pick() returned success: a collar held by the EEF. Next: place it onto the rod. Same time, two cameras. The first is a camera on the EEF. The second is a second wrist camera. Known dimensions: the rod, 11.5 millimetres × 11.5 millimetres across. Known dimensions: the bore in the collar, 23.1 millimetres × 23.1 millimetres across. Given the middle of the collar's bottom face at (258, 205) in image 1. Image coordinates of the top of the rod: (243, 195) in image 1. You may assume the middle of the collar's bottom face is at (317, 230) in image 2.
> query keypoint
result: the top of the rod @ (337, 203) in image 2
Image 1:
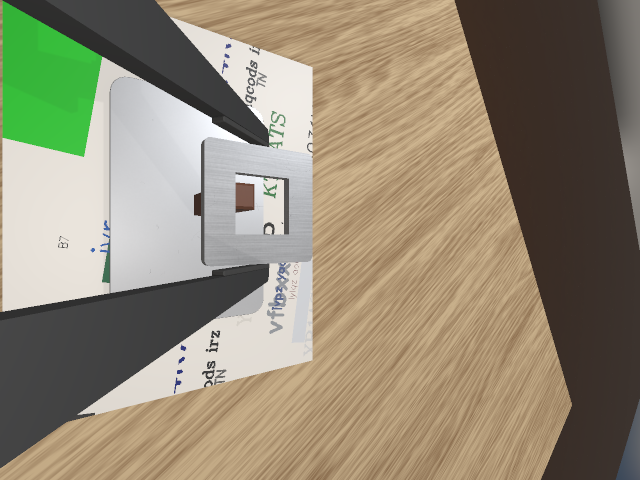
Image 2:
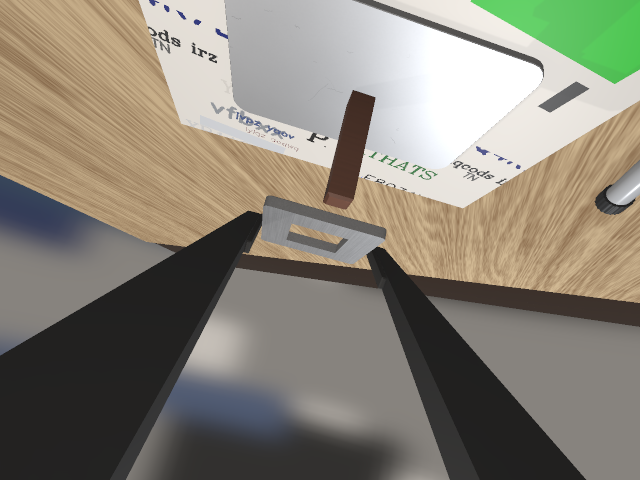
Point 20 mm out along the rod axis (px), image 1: (264, 190)
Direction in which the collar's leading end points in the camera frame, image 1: [-0.58, 0.00, 0.82]
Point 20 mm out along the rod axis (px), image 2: (327, 245)
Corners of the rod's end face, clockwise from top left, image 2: (329, 196), (349, 202), (344, 209), (325, 204)
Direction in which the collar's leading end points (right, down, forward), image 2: [0.22, -0.92, 0.31]
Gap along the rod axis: 14.4 mm
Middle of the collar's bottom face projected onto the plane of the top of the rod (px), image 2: (325, 200)
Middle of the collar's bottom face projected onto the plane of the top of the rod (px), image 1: (244, 208)
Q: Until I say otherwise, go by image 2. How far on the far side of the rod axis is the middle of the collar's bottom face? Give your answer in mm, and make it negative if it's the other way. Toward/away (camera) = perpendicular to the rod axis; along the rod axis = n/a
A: -0.2
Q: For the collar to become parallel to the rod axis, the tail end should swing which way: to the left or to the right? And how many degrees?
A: 0°
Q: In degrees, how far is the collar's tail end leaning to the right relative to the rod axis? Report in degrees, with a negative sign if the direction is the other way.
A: 0
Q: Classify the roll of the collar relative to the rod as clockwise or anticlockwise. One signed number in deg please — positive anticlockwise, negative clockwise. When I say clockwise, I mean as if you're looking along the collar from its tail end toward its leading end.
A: 0
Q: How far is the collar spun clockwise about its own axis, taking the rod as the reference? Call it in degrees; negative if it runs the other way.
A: 0
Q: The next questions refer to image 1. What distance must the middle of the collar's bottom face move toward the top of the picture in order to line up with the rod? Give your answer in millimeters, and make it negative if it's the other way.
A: 5.4
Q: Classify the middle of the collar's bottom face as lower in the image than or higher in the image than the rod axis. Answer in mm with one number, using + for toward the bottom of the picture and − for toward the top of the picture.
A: 5.4
